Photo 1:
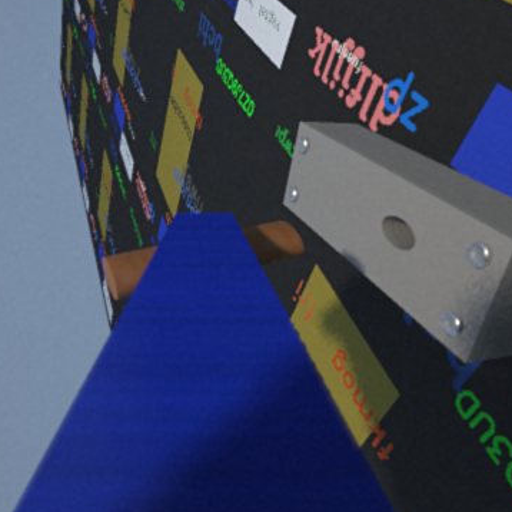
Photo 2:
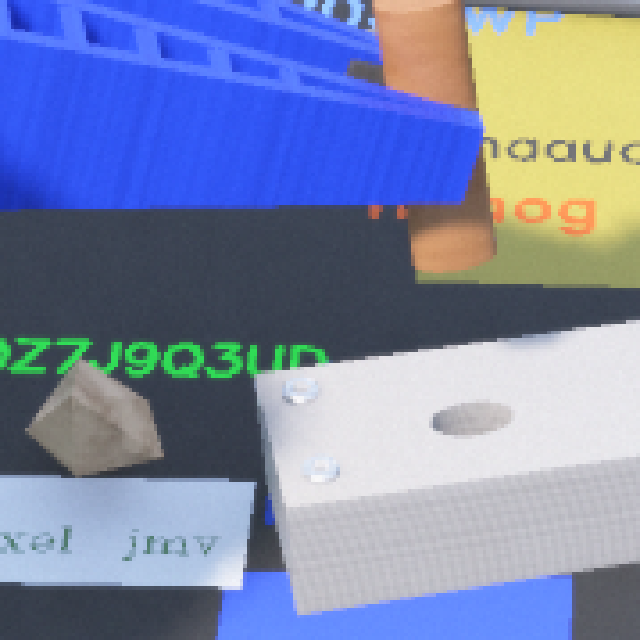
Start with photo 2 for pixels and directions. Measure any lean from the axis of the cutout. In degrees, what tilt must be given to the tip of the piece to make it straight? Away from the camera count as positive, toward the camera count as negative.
+7°
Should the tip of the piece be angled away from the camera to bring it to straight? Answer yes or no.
yes
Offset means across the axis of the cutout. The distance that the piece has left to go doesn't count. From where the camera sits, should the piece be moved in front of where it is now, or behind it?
behind
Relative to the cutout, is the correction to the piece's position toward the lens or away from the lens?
Away from the lens
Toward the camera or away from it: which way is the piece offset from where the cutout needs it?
Toward
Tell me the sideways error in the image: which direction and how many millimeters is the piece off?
Left, 1.1 mm
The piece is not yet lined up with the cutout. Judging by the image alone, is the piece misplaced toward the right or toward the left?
Toward the left
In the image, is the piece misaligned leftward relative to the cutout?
Yes
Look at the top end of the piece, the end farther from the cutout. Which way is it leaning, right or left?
Left
